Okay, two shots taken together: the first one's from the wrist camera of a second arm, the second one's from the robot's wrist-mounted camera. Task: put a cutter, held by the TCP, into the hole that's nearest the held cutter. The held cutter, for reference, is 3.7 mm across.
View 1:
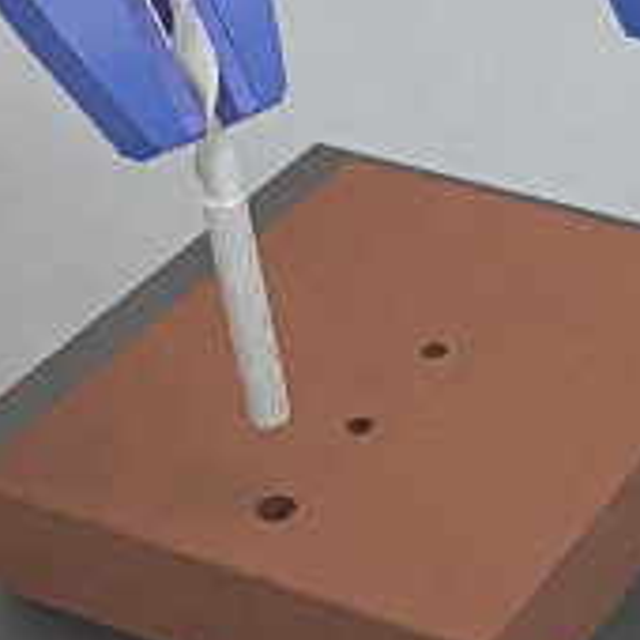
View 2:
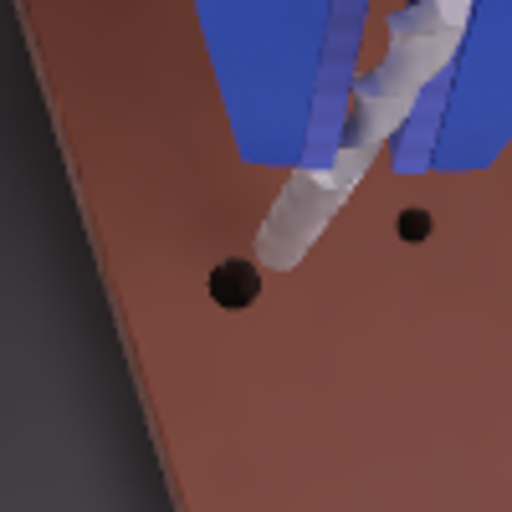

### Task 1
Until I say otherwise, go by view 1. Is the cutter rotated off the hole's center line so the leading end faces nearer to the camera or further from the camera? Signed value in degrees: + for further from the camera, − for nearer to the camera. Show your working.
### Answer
If it were straight, the cutter would be seen about 54° from end-on
It's seen about 61° from end-on
Its top leans 61 - 54 = 7° further from the camera, so its leading end points nearer to the camera
Answer: -7
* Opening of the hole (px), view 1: (275, 508)
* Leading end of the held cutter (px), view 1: (271, 420)
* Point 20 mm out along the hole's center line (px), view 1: (241, 329)
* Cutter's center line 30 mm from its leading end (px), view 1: (204, 110)
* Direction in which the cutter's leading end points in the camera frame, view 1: [0.06, 0.81, 0.58]
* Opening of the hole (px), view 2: (234, 283)
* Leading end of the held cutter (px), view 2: (279, 245)
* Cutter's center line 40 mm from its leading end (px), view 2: (404, 58)
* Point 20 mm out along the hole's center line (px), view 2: (262, 253)
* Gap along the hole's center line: 8.0 mm
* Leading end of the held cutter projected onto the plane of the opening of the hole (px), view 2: (267, 258)
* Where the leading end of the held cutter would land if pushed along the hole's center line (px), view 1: (284, 487)
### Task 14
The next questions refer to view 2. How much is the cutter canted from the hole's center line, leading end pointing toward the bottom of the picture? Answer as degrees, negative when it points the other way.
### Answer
+6
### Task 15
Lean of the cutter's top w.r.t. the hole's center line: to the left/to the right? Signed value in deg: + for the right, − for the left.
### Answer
+2
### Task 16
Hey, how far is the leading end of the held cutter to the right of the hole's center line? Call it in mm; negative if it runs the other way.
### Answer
+2.4
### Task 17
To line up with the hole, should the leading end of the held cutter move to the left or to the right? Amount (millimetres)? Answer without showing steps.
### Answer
Left, 2.4 mm
